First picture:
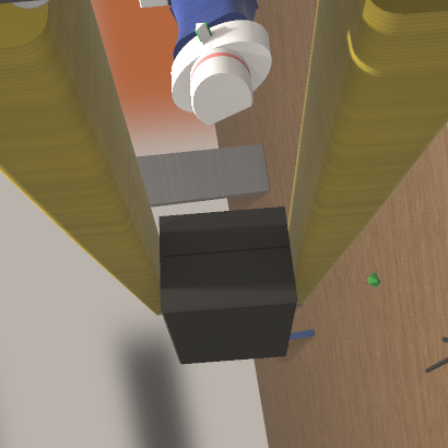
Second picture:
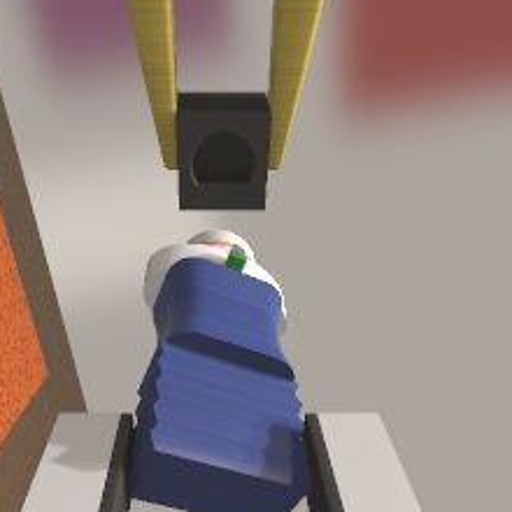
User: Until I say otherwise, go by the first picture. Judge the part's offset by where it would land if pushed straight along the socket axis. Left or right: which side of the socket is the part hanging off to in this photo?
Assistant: right
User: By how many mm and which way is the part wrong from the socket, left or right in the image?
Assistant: 3 mm right
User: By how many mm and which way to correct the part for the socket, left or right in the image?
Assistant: 3 mm left
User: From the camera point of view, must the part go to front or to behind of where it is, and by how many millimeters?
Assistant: To front, 3 mm
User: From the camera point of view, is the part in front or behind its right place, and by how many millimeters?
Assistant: Behind, 3 mm
